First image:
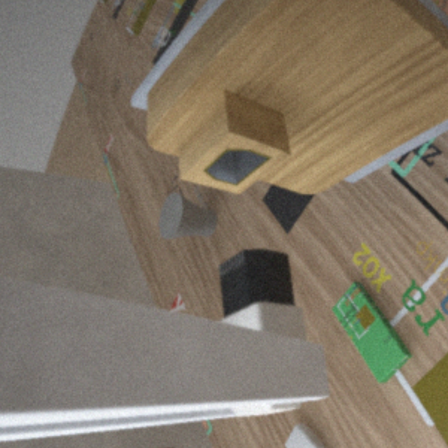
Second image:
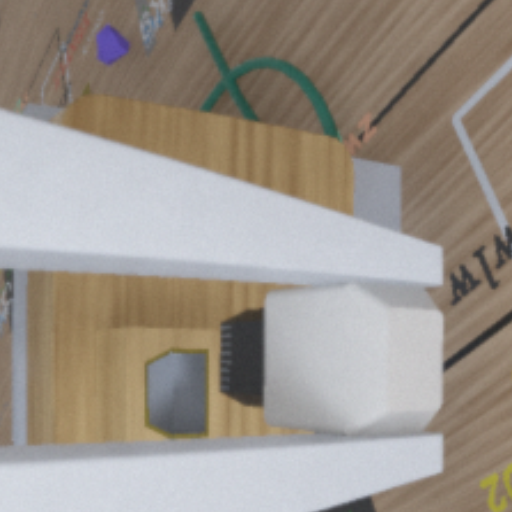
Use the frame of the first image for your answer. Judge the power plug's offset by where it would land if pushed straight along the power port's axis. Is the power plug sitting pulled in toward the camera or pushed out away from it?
Pulled in toward the camera, 8.9 mm.

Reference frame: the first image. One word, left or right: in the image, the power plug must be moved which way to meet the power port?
left
